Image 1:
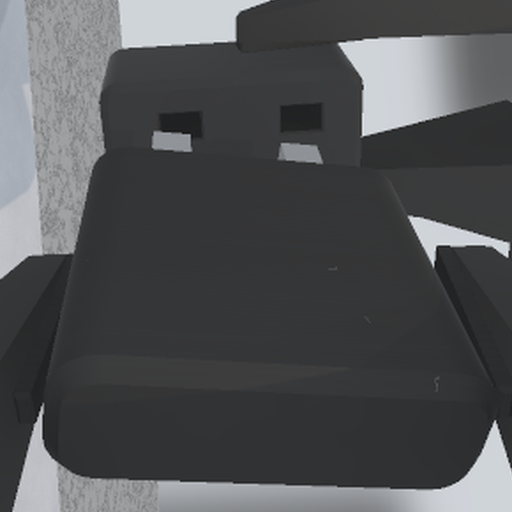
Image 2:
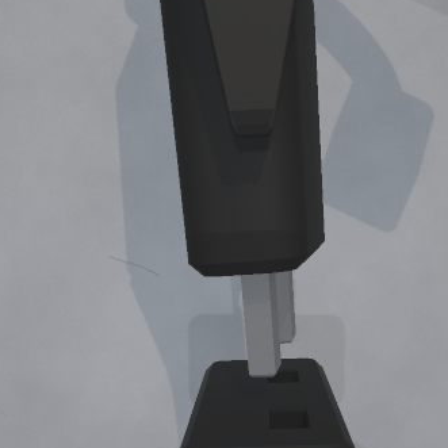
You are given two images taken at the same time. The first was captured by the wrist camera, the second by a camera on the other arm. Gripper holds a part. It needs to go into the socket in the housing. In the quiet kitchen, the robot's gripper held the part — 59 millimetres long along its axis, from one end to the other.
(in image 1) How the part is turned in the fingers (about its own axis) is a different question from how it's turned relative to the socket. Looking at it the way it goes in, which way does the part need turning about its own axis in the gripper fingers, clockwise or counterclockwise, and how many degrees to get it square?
10° counterclockwise
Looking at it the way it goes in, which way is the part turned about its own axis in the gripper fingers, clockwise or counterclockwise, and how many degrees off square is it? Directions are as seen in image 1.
10° clockwise
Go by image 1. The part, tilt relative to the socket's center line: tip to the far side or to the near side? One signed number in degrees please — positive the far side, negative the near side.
-2
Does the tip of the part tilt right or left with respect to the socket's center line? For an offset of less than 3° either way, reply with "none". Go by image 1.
none
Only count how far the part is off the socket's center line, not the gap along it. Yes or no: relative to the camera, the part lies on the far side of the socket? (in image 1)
Yes
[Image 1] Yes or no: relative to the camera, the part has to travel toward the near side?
Yes
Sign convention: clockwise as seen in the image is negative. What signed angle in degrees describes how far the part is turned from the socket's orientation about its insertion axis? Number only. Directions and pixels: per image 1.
-10
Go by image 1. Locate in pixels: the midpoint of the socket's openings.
(241, 122)
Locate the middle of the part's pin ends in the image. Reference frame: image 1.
(234, 147)
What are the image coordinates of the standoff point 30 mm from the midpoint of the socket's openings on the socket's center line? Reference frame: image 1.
(261, 209)
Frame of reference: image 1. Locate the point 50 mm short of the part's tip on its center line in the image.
(265, 367)
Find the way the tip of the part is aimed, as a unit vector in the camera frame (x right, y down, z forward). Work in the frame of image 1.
[-0.06, -0.43, 0.90]
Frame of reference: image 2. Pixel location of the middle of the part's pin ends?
(275, 354)
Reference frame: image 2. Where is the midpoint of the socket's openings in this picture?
(285, 394)
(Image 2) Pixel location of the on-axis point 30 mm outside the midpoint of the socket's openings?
(282, 214)
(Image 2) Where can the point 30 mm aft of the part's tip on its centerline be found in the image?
(262, 171)
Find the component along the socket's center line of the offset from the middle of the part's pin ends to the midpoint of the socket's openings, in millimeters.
7 mm
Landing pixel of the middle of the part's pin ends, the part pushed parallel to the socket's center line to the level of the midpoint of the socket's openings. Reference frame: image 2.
(276, 391)
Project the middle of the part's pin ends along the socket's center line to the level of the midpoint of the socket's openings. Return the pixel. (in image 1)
(231, 130)
